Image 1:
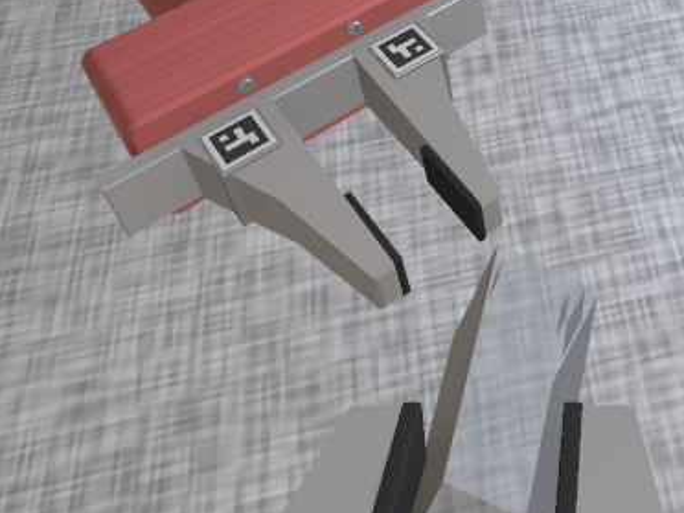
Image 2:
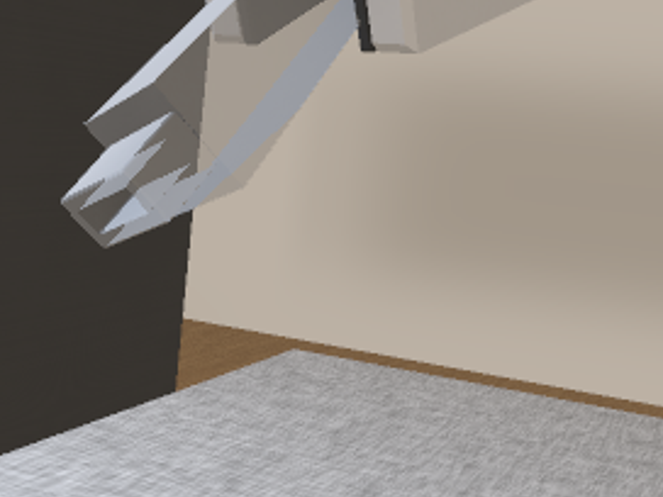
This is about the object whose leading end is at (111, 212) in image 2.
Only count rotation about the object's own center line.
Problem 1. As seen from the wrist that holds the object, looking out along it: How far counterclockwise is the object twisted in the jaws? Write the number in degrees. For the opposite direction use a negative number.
-26
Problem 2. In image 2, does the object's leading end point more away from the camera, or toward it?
Toward
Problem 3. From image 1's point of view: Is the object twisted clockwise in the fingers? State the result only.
Yes
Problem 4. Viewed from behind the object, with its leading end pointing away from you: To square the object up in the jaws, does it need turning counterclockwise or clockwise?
Counterclockwise
